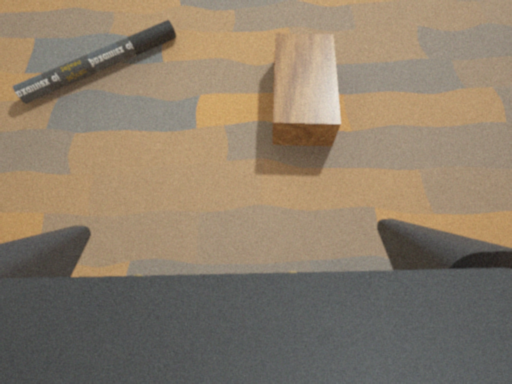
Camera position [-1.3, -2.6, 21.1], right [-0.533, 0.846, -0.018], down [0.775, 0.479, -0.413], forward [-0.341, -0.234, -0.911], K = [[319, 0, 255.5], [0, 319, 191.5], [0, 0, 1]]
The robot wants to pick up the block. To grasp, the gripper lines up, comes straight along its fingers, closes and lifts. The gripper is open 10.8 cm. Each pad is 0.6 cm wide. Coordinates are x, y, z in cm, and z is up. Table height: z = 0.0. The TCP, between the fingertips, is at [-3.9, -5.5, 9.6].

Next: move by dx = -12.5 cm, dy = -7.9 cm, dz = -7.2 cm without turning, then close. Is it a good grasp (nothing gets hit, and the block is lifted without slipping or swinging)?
No.
